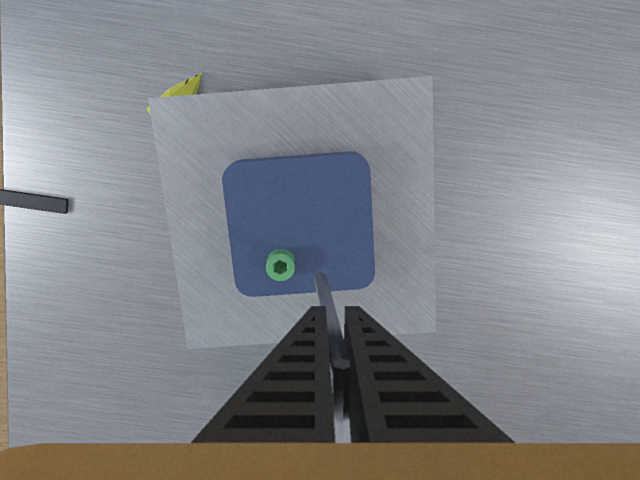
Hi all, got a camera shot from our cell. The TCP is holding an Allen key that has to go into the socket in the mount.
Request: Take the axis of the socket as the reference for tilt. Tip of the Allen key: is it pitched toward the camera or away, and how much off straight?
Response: Away, 2.2°
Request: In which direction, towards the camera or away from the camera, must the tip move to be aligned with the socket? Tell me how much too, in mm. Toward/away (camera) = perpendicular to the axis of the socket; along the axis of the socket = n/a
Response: 1.1 mm towards
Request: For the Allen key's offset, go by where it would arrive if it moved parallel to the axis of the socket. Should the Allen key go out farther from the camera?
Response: No
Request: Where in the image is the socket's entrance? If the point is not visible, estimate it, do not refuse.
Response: (280, 267)
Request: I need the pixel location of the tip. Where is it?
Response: (320, 278)
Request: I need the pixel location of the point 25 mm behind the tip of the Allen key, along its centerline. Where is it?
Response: (326, 306)
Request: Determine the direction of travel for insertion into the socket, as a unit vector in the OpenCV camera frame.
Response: [0.00, -0.27, 0.96]
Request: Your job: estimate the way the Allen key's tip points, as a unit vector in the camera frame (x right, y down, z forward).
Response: [-0.06, -0.23, 0.97]
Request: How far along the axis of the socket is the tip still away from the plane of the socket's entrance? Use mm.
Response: 4.5 mm
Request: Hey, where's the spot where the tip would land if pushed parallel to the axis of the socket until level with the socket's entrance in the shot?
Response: (320, 273)
